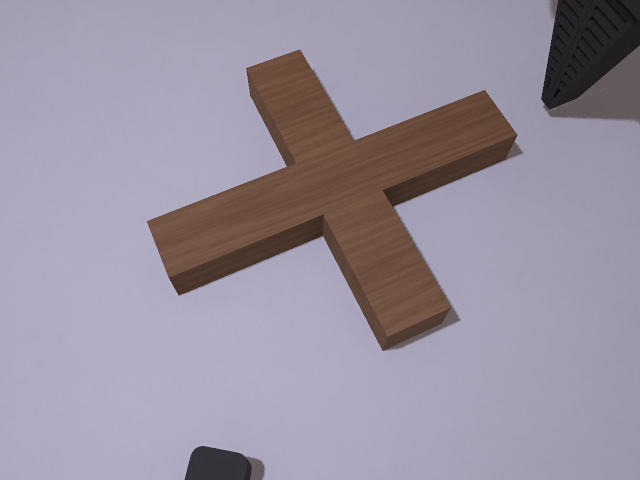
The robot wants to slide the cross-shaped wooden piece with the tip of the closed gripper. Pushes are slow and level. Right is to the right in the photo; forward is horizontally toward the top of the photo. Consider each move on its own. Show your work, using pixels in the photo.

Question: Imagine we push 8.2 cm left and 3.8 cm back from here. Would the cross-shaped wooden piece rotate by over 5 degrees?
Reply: Center of mass: [338, 188]
Path: [559, 98] to [397, 163]
Looking along the push, its line passes 0.1 cm right of the center of mass.
That leaves almost no lever to turn it.
Answer: No

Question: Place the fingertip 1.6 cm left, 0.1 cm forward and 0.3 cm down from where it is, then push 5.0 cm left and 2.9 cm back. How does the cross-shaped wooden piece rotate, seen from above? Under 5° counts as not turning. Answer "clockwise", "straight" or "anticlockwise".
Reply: Center of mass: [338, 188]
Path: [524, 100] to [430, 148]
Looking along the push, its line passes 0.1 cm left of the center of mass.
That leaves almost no lever to turn it.
Answer: straight
